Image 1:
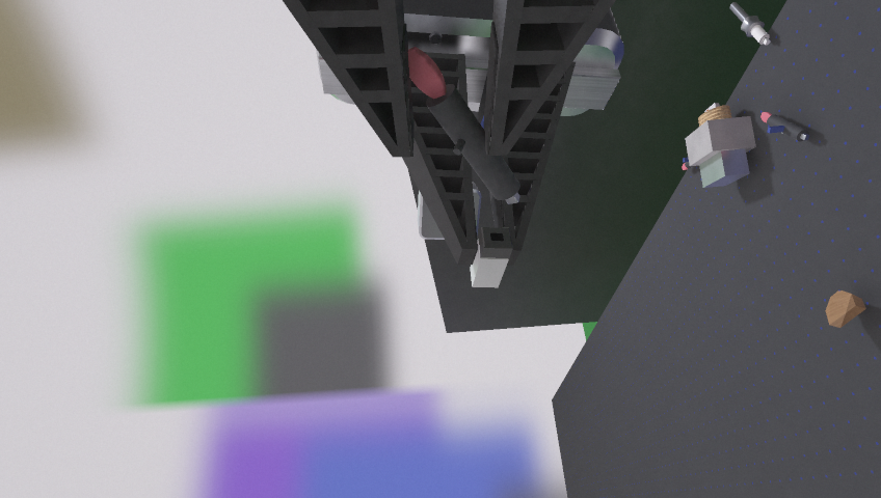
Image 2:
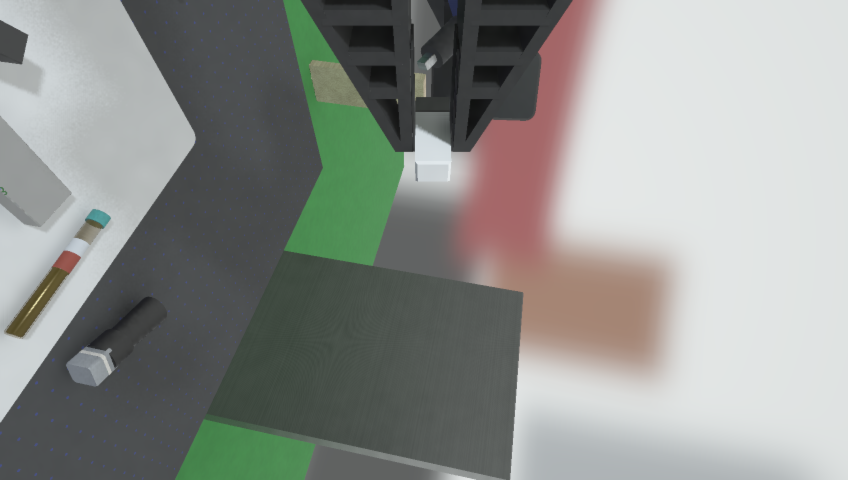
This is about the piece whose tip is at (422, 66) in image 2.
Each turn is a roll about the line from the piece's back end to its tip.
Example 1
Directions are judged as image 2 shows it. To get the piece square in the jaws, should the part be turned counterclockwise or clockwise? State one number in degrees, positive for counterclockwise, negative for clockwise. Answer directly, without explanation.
-22.8
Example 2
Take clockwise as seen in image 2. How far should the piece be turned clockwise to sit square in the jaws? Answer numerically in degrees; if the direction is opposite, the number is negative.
22.8
